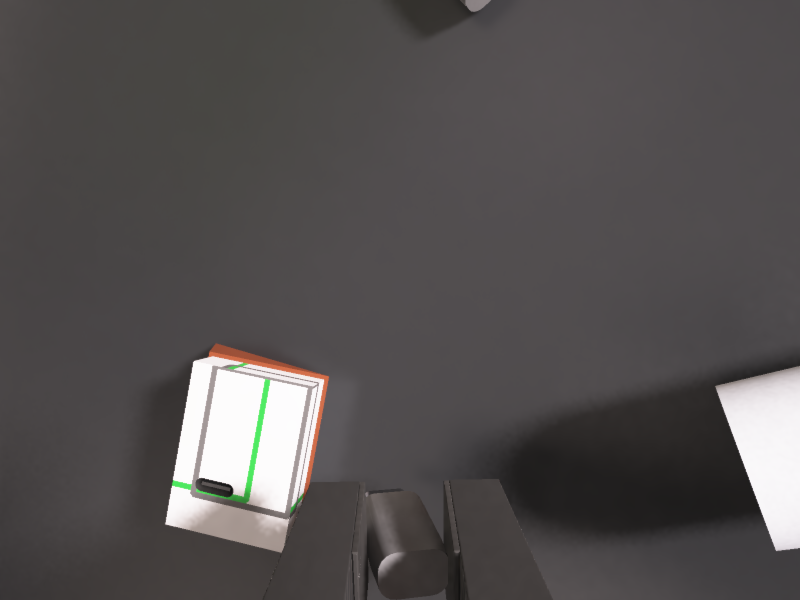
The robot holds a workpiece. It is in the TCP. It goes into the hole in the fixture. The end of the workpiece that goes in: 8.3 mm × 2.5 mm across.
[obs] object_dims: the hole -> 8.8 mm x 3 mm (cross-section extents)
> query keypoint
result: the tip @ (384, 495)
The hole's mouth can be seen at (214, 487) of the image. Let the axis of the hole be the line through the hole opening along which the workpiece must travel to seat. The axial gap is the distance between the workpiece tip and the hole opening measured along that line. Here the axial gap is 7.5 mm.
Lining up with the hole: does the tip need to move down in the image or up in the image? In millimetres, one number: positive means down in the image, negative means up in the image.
2.5
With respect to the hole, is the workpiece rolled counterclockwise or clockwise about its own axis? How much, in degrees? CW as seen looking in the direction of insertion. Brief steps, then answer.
Across its tip, its midline runs from (363, 497) to (404, 493)
Matched to the hole, that would run from (364, 493) to (404, 497)
So it's rolled about 11° counterclockwise
Answer: 11 deg counterclockwise
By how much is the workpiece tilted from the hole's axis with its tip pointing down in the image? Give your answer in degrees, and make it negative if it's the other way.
-5
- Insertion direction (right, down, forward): [0.12, -0.02, 0.99]
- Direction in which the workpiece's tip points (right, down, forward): [-0.19, -0.10, 0.98]
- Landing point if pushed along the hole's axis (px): (389, 482)
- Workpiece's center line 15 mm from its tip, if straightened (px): (371, 525)
